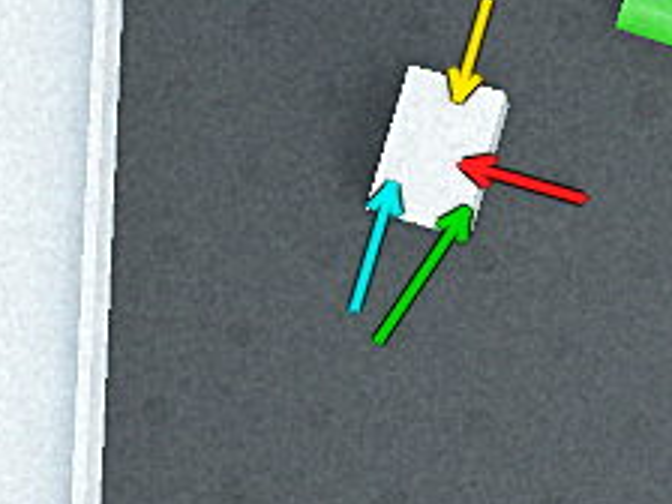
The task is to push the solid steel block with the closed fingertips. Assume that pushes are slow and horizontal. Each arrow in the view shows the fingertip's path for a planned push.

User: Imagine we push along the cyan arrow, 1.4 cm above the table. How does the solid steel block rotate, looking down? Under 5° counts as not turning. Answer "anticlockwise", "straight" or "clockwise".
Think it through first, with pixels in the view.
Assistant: The push goes from (354, 308) to (391, 185).
In the view, it goes mostly up.
The center of mass is at (440, 154).
The push's line passes left of the center of mass.
Pushing up, left of the center of mass, turns it clockwise.
Answer: clockwise
